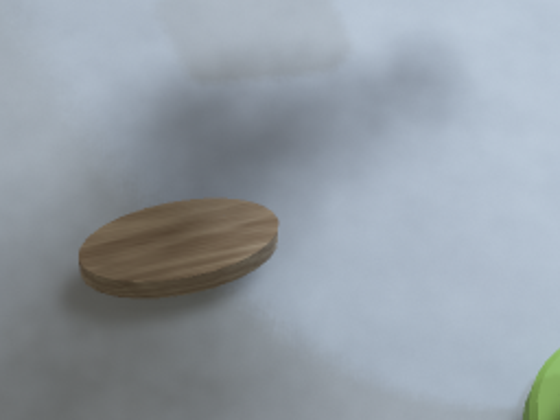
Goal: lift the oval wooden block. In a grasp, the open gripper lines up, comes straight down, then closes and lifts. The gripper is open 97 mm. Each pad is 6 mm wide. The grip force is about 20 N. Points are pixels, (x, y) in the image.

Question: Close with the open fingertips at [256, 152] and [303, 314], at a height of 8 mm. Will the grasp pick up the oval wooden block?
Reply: No
